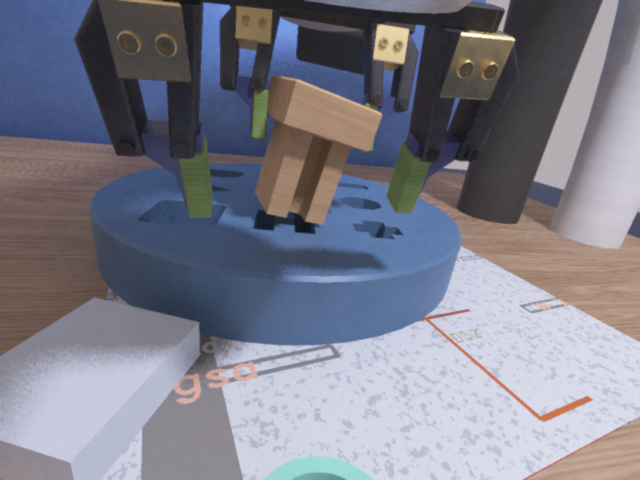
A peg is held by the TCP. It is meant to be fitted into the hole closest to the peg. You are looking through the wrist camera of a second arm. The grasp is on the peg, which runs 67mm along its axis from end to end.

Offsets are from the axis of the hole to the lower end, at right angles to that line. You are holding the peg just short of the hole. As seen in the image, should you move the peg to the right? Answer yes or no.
No
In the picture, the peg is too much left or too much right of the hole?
Too much right
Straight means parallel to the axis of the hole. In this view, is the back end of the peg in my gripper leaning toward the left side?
No
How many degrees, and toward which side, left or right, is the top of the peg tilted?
12 degrees, right
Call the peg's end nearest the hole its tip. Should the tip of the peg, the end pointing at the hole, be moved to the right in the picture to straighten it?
Yes
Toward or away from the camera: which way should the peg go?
Toward the camera
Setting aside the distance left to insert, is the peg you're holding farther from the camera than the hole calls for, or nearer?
Farther
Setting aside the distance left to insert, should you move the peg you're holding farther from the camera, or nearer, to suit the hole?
Nearer
